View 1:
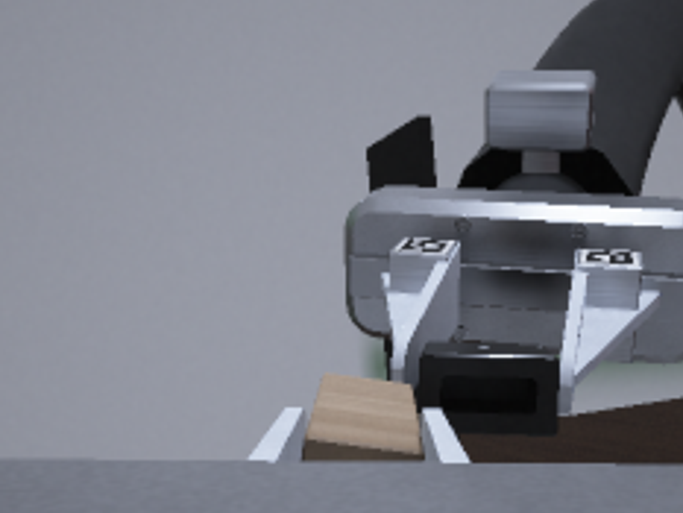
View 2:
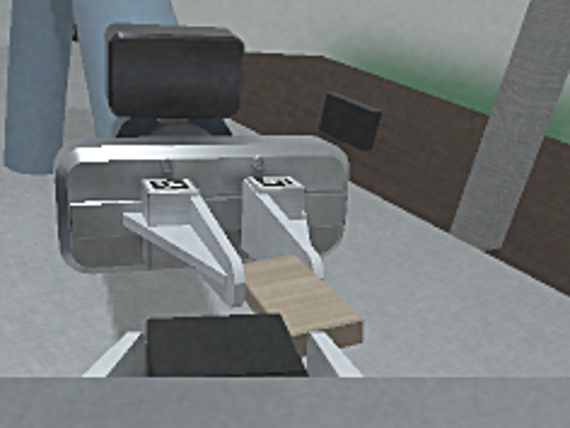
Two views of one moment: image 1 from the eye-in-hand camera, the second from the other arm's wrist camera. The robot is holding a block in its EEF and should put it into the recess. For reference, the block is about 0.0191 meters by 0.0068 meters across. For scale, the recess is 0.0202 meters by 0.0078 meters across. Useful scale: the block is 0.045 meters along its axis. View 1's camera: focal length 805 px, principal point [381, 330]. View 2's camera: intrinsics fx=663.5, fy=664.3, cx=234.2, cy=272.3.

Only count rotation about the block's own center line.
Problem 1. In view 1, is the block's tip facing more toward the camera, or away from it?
Away
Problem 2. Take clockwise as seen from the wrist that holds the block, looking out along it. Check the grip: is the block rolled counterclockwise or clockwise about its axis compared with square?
Clockwise
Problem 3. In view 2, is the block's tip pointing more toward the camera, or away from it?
Toward
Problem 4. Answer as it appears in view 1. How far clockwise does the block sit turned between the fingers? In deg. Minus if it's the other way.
+7
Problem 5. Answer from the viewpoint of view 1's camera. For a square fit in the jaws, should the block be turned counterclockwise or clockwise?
Counterclockwise
